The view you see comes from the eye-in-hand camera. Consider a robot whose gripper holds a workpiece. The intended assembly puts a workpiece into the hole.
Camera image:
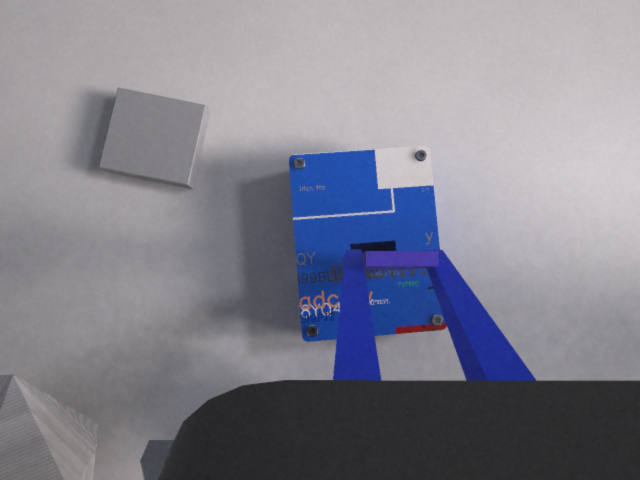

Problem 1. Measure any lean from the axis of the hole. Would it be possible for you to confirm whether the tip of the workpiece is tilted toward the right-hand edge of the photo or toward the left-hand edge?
It is tilted toward the right-hand edge.
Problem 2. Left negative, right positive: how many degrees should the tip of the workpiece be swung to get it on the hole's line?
-3°
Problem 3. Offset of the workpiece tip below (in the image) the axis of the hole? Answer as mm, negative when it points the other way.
10
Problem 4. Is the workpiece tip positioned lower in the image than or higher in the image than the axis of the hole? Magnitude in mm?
lower, 10 mm
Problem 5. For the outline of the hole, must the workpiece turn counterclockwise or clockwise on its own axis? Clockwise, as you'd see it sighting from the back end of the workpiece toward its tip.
counterclockwise
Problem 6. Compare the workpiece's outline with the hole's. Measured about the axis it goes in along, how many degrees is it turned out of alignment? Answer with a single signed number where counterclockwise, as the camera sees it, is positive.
-5 degrees
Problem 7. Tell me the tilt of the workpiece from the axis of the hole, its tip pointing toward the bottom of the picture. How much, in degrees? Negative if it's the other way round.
0
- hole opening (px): (373,247)
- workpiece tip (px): (377,264)
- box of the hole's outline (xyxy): [350, 240, 396, 254]
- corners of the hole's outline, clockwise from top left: (350,243), (395,240), (396,250), (350,254)
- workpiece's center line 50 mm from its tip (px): (389,261)
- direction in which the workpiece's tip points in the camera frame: [0.00, 0.08, 1.00]
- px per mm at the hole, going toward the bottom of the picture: 1.9
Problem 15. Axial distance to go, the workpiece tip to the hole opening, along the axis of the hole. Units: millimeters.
Can't tell exactly when looking along the axis: roughly 6 to 33 mm. A side view would help.
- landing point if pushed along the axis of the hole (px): (374,265)
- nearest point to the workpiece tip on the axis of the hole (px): (376,245)
